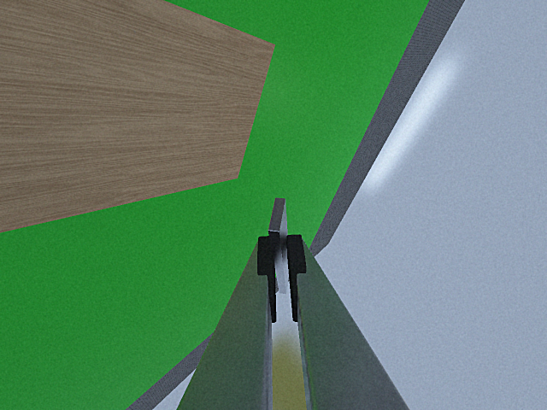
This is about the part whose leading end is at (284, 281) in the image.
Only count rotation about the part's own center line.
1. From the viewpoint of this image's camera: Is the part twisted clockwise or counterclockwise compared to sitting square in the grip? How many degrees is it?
12° clockwise
